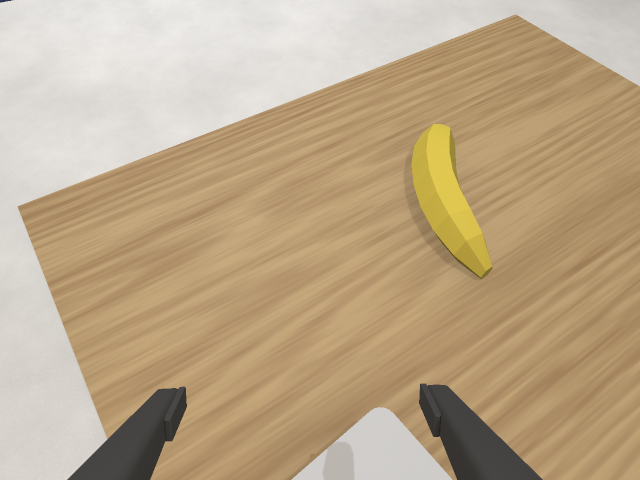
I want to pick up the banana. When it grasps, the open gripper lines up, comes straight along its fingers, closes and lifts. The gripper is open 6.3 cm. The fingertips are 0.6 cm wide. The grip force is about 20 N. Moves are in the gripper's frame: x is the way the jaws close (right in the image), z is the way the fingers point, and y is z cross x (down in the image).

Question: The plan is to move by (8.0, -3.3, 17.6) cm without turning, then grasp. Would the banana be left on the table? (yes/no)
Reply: no

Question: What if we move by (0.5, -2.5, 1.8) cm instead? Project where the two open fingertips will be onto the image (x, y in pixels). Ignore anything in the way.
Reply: (212, 285) and (424, 284)

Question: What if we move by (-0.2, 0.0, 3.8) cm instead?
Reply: (205, 337) and (387, 335)
